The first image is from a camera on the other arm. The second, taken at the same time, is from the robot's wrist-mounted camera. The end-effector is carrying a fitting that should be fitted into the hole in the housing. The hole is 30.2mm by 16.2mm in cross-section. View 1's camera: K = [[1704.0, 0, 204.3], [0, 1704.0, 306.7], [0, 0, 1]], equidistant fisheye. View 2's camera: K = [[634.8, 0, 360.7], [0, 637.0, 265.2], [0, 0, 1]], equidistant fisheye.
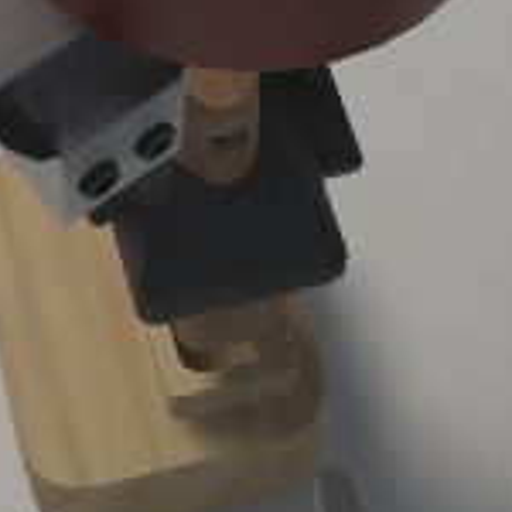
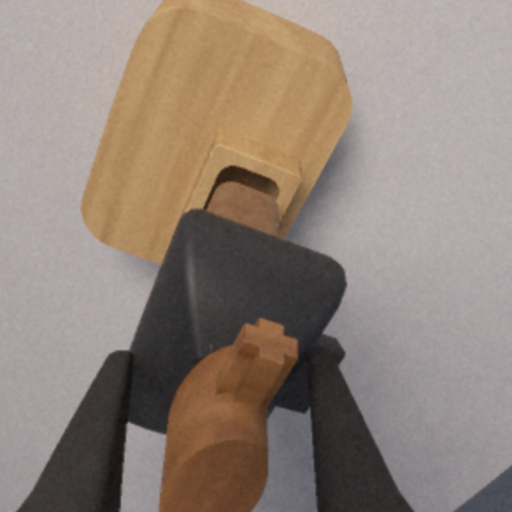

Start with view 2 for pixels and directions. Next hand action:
It's lined up and straight, so slide it straight in.
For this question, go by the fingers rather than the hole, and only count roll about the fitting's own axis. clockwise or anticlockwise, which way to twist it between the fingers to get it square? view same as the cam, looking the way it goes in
anticlockwise
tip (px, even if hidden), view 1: (205, 274)
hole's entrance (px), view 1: (207, 291)
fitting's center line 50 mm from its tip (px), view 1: (200, 111)
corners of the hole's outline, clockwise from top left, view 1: (142, 230), (229, 209), (275, 355), (184, 377)
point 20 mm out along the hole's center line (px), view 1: (205, 234)
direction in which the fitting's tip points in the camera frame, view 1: [0.02, 0.46, 0.89]
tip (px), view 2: (229, 234)
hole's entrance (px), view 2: (231, 220)
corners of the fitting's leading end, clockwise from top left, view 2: (222, 177), (280, 199), (236, 286), (182, 267)
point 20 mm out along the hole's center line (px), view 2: (227, 268)
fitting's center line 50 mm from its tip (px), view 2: (216, 386)
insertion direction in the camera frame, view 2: [-0.12, -0.59, 0.80]
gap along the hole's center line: 6.4 mm
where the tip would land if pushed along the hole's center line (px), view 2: (230, 220)
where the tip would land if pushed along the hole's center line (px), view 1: (206, 291)
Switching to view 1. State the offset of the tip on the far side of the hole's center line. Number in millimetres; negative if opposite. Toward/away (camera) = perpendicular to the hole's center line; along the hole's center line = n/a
-0.1
